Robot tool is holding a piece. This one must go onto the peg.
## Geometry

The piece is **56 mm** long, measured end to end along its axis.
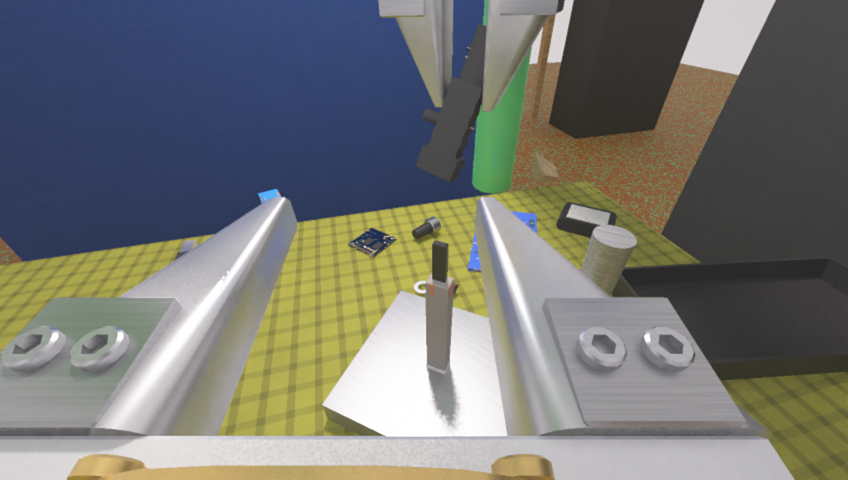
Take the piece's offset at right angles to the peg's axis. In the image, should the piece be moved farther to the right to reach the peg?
Yes
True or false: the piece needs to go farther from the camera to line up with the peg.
True
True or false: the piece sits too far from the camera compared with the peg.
False
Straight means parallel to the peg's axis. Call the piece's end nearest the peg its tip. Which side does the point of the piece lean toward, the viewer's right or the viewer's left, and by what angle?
The viewer's left, 20°
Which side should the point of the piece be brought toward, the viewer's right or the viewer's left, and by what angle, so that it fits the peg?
The viewer's right, 20°
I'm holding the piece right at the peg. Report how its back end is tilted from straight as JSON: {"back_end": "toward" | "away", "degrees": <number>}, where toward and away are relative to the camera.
{"back_end": "away", "degrees": 11}
